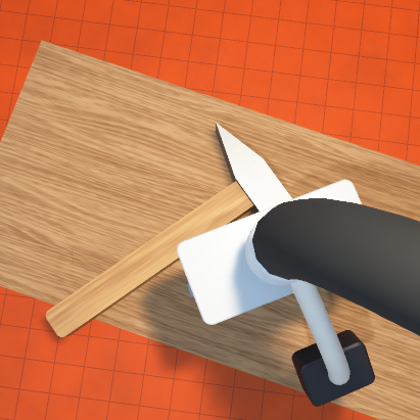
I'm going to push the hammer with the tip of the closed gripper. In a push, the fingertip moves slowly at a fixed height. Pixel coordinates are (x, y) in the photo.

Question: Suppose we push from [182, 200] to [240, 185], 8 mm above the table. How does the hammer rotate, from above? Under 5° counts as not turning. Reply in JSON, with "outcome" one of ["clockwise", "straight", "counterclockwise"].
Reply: {"outcome": "straight"}
